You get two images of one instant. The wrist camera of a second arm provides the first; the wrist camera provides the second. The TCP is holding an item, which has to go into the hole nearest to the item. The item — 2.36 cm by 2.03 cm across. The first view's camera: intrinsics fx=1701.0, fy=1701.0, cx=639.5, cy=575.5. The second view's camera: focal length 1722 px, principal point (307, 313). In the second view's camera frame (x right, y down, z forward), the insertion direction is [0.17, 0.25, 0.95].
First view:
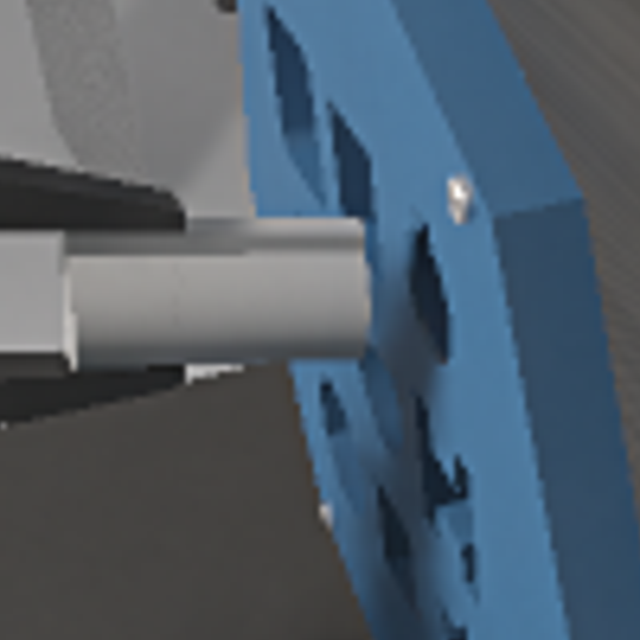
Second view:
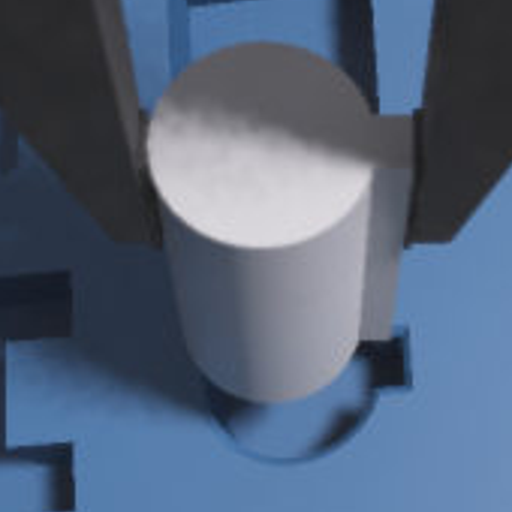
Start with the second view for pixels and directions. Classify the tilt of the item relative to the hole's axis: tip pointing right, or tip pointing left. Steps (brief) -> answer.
Tip at (271, 317)
30 mm back along its center line: (265, 211)
If it were straight, that would be at (213, 239)
The difference has a component of 50.8 px right
At about 10.07 px/mm, that's 50.8 / 10.07 = 5.0 mm
Its rear end leans asin(5.0 / 30) = 10° that way, so its tip points left
=> left

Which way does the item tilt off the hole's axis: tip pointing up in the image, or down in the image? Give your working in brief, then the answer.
Tip at (271, 317)
30 mm back along its center line: (265, 211)
If it were straight, that would be at (213, 239)
The difference has a component of 27.3 px up in the image
At about 9.79 px/mm, that's 27.3 / 9.79 = 2.8 mm
Its rear end leans asin(2.8 / 30) = 5° that way, so its tip points down in the image
=> down

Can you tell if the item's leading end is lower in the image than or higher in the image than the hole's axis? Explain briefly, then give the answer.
Tip at (271, 317), hole at (287, 368)
Gap along the axis ≈ 11.4 mm
Pushed straight in, it lands at (289, 341)
Its miss has a component of 27.3 px up in the image
Scale that way ≈ 8.11 px/mm
Offset = 27.3 / 8.11 = 3.4 mm
=> higher

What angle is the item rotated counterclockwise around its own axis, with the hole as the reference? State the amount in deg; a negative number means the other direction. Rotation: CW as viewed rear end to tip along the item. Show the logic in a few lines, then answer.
Across its tip, its midline runs from (168, 317) to (375, 317)
Matched to the hole, that would run from (168, 322) to (375, 313)
So it's rolled about 3° clockwise
=> -3

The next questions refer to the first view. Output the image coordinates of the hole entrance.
(428, 296)

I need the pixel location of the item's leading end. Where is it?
(356, 298)

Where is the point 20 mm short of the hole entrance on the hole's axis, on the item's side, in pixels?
(311, 321)

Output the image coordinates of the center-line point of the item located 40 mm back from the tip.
(103, 302)

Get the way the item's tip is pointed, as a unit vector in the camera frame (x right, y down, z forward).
[0.93, -0.07, 0.36]

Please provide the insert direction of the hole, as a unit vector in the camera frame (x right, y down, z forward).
[0.91, -0.26, 0.32]

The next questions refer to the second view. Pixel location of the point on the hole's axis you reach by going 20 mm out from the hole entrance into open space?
(254, 327)

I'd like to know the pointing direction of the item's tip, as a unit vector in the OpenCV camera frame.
[0.00, 0.35, 0.94]

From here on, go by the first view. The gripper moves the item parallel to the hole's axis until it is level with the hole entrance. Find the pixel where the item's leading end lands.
(421, 284)

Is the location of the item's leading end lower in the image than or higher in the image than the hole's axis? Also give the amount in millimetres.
higher, 2.1 mm

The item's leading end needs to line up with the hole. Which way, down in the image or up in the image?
down

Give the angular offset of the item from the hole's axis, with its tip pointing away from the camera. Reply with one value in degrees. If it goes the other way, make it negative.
1
